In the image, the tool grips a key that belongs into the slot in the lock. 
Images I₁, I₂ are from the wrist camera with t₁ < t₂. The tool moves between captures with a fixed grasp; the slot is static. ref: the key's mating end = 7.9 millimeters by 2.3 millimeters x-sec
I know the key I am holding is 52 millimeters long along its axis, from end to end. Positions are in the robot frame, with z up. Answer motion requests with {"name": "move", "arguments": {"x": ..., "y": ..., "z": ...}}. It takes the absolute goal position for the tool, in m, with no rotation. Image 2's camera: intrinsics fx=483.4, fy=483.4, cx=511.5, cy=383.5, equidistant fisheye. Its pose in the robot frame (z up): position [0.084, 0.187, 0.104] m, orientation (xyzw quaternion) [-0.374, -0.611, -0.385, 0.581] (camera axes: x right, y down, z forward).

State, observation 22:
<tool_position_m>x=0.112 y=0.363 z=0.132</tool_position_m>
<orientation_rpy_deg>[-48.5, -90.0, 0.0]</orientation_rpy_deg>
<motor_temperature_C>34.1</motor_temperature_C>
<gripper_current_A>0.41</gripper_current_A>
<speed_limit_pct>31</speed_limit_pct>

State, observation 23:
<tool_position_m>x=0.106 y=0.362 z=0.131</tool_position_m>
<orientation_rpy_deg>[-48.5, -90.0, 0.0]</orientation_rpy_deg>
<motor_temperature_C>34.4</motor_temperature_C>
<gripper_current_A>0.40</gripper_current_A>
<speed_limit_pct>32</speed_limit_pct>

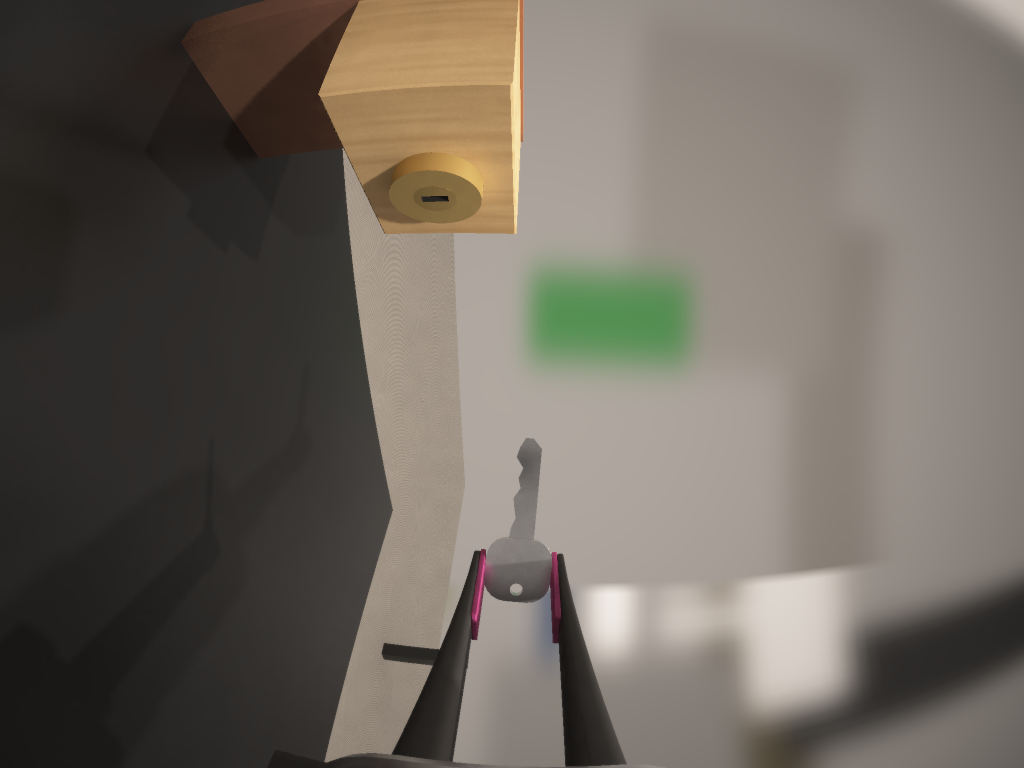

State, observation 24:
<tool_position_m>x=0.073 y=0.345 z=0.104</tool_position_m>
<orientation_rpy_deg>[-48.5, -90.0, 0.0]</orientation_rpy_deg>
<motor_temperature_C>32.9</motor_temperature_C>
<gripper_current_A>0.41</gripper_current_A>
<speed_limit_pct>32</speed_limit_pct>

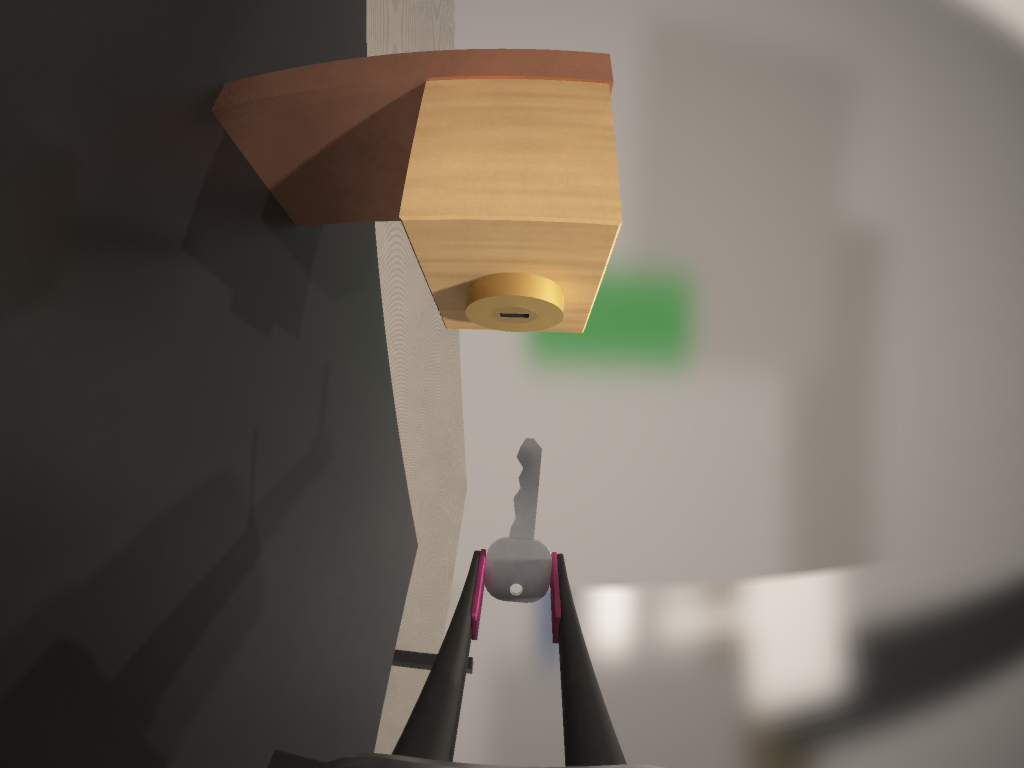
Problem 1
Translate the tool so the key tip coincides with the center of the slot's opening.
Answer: {"name": "move", "arguments": {"x": 0.041, "y": 0.325, "z": 0.098}}

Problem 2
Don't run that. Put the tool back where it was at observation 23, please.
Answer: {"name": "move", "arguments": {"x": 0.106, "y": 0.362, "z": 0.131}}
